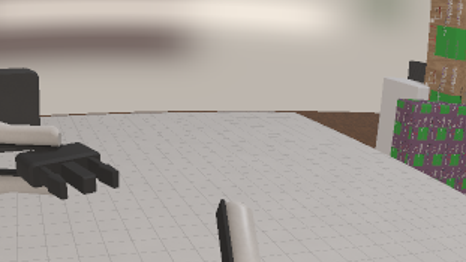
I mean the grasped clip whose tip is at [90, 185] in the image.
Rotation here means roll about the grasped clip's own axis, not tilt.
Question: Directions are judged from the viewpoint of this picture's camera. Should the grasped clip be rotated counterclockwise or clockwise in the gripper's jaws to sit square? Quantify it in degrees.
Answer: clockwise, 4°
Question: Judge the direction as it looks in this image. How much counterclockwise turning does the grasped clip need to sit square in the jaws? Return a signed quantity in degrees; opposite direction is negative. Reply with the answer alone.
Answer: -4
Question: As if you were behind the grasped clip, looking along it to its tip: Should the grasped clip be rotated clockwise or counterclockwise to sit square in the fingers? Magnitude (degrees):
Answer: counterclockwise, 4°
